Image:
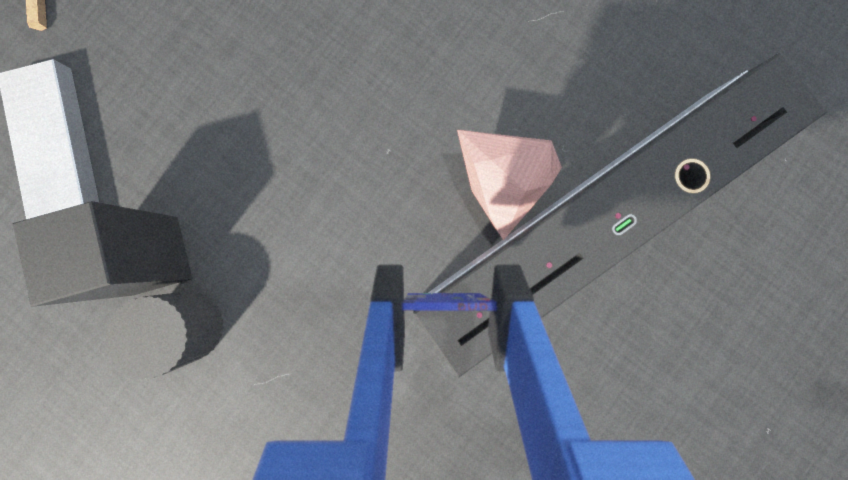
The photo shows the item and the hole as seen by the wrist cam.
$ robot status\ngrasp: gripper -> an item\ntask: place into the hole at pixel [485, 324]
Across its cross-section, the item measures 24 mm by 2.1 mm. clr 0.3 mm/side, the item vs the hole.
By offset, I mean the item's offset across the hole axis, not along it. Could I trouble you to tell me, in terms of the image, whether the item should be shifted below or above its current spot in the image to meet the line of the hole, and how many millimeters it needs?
Below, 11.9 mm
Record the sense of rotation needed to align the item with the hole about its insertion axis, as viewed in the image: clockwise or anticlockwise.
anticlockwise
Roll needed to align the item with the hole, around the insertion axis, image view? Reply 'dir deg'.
ccw 35
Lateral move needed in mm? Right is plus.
16.5 mm
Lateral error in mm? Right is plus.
-16.5 mm
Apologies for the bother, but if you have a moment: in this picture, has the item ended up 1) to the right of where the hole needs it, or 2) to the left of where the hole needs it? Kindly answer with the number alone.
2
